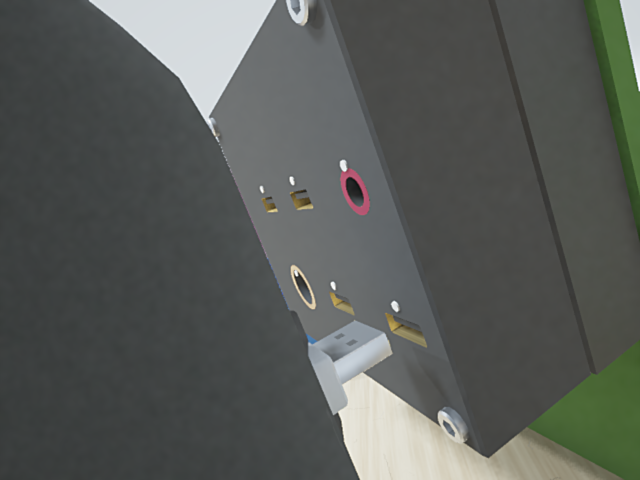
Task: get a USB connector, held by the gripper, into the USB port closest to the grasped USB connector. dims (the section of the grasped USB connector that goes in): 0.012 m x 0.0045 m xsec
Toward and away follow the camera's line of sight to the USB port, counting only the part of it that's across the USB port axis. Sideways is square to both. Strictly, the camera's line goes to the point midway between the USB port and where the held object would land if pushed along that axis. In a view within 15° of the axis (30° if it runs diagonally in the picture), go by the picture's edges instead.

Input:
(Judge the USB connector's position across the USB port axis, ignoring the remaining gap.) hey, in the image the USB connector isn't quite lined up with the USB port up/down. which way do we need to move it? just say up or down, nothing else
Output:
down

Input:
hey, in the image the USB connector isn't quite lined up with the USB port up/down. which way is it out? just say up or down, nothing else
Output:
up
